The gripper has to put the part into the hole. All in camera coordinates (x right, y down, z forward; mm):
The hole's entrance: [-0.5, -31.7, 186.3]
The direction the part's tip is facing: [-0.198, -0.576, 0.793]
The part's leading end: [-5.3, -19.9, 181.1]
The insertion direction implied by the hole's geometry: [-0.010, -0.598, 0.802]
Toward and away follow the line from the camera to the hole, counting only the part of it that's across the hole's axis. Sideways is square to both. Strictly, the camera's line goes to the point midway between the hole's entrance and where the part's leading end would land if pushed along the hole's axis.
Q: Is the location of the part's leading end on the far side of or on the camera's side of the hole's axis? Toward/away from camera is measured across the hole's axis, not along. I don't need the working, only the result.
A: far side
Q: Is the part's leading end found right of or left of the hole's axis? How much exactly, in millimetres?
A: 4.7 mm left
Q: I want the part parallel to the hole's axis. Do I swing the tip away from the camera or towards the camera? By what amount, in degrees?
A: 1 deg towards
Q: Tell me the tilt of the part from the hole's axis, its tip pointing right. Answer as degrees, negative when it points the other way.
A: -11
